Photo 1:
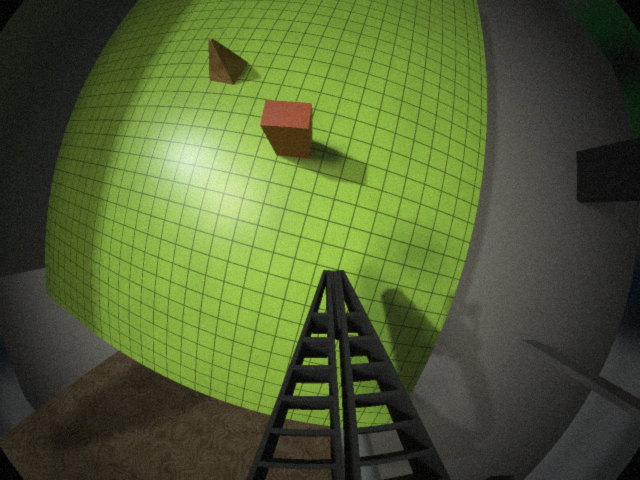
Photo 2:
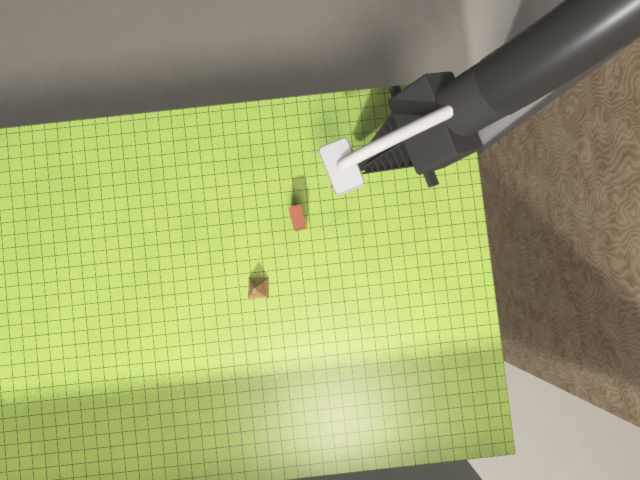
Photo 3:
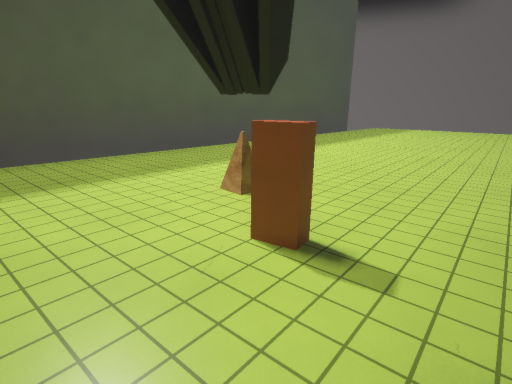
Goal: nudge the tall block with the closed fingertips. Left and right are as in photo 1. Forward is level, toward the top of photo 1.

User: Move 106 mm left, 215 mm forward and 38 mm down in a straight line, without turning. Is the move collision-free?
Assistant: No
